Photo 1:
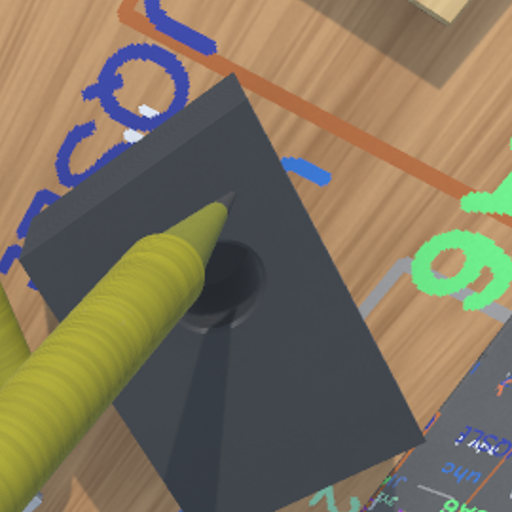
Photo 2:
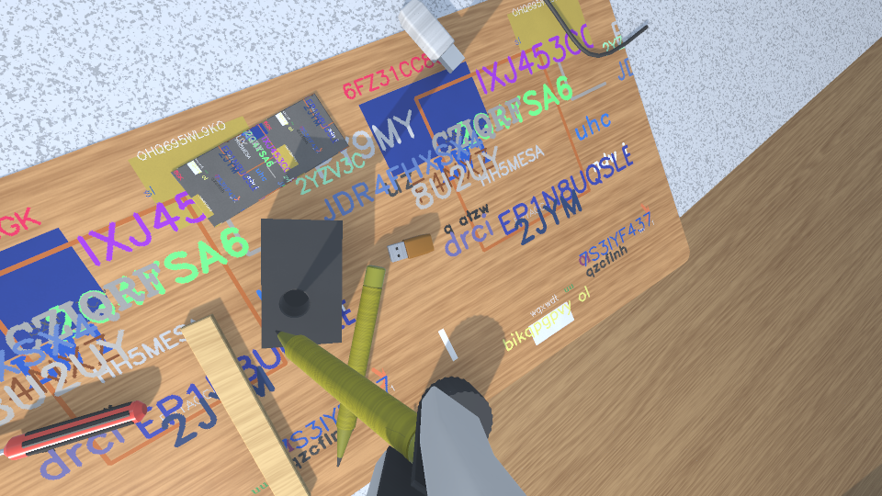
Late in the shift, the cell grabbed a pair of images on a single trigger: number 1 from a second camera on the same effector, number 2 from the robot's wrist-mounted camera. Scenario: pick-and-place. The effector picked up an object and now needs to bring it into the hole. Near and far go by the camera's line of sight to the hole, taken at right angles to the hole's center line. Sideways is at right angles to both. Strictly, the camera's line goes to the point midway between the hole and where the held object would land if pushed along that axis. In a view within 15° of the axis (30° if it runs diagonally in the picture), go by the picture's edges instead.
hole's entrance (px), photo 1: (215, 287)
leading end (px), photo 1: (231, 195)
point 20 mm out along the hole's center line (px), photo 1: (221, 324)
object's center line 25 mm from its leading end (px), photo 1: (174, 261)
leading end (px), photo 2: (276, 331)
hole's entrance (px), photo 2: (295, 303)
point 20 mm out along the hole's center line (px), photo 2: (293, 310)
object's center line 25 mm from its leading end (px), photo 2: (294, 344)
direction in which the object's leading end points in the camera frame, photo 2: [-0.69, -0.13, 0.72]
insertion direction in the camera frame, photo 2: [-0.32, -0.07, 0.94]
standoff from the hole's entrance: 5.6 mm
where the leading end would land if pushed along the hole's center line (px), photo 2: (277, 328)
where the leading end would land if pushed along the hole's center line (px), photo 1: (229, 187)
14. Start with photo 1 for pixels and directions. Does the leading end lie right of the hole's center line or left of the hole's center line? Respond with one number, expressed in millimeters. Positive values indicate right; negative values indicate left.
5.9
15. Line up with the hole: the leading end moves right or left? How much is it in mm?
5.9 mm left
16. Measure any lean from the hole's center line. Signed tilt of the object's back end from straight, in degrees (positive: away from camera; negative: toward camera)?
+3°
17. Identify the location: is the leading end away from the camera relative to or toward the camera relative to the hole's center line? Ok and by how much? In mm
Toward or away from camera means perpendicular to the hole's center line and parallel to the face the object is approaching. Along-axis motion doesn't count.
16.8 mm toward
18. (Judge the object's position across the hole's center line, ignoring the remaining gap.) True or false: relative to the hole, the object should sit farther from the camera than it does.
True
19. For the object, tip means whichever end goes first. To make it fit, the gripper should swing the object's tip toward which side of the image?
Left
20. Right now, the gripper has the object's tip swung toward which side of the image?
Right
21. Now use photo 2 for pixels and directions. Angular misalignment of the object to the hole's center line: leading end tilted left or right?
left
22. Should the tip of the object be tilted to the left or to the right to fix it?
The tip should be tilted to the right.
